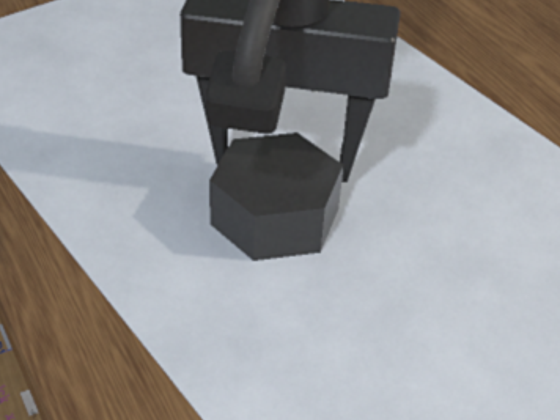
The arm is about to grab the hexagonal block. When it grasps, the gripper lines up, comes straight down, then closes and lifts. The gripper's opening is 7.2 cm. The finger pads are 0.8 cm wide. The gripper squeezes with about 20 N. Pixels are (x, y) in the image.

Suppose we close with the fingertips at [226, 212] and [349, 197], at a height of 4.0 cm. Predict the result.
The fingers miss it, and close on air.
